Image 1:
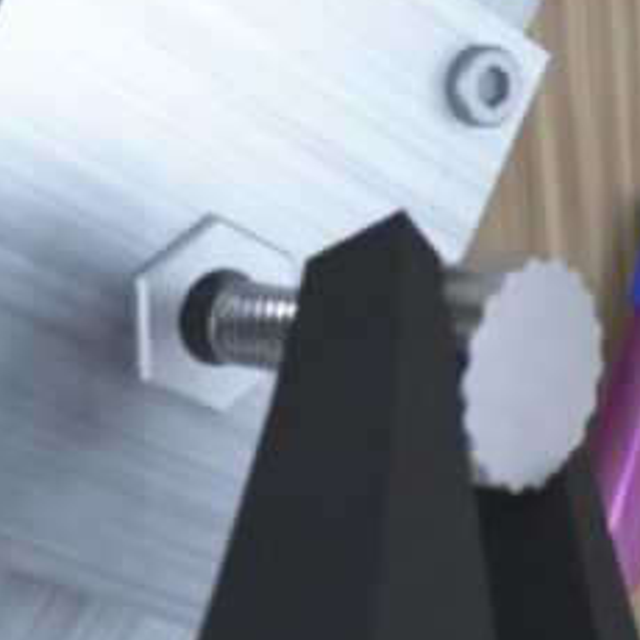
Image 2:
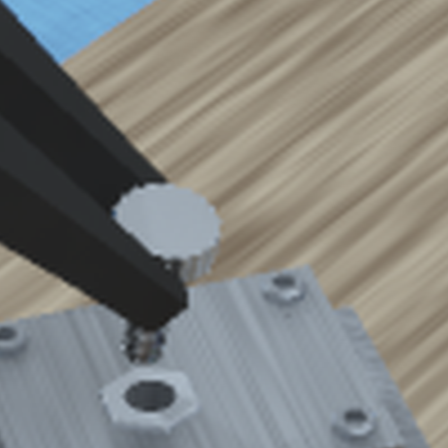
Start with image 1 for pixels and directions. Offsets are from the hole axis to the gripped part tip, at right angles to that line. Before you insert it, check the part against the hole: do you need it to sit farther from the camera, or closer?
Farther

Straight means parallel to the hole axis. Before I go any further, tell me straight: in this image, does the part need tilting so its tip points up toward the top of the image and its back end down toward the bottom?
Yes

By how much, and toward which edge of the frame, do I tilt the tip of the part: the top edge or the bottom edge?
6° toward the top edge

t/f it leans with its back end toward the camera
false

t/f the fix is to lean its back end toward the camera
true
